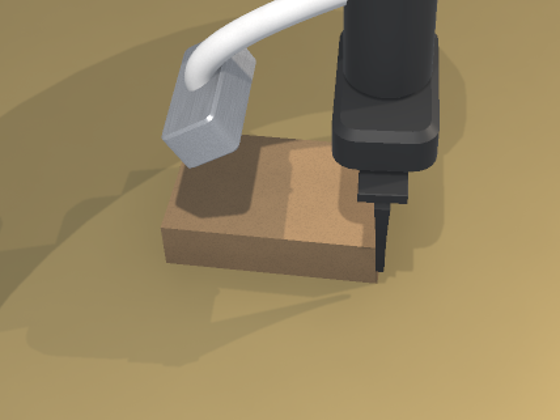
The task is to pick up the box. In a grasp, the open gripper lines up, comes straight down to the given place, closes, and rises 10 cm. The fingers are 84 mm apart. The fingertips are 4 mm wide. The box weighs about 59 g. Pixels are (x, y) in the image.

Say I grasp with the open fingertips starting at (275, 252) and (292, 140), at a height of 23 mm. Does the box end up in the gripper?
Yes.
